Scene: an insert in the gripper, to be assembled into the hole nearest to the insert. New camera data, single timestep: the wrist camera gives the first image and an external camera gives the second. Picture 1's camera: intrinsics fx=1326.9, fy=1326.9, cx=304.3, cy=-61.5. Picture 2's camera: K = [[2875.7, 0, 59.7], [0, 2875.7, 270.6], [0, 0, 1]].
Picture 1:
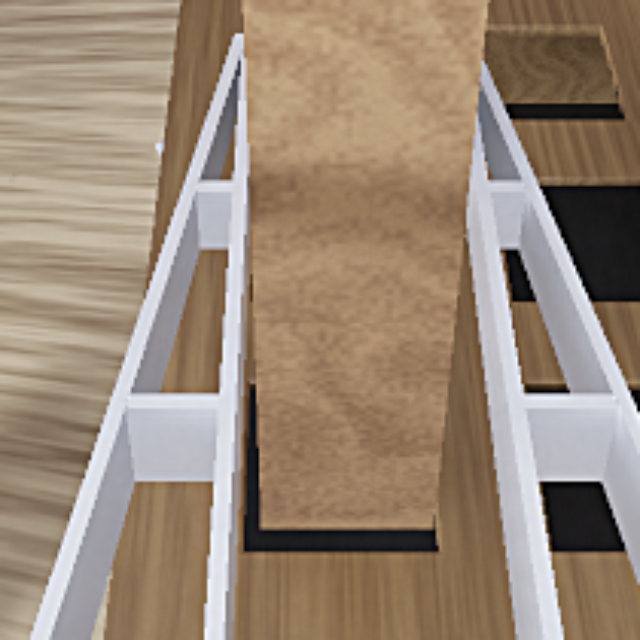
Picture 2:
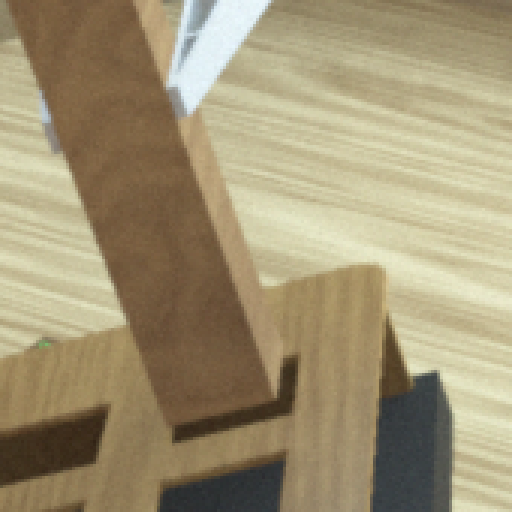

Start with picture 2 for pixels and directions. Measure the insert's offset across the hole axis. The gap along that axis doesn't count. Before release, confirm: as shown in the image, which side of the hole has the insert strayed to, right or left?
Left
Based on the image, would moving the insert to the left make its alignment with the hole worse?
Yes
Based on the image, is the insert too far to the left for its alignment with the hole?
Yes
